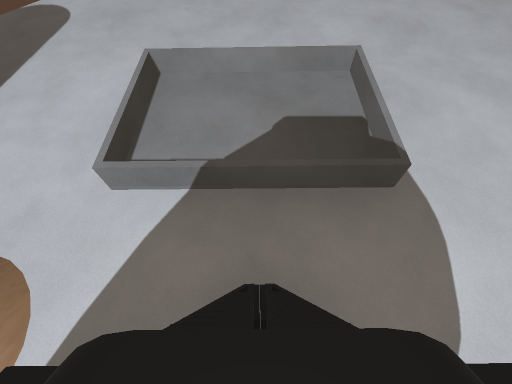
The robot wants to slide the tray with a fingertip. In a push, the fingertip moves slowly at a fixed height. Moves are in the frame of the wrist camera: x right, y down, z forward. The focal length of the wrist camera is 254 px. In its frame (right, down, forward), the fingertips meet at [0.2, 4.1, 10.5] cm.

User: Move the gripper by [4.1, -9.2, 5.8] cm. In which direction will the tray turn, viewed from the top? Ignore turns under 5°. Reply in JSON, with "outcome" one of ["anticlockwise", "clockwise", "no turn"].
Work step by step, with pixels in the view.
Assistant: The push goes from [259, 290] to [321, 112].
In the view, it goes mostly up.
The center of mass is at [252, 113].
The push's line passes right of the center of mass.
Pushing up, right of the center of mass, turns it counterclockwise.
Answer: {"outcome": "anticlockwise"}
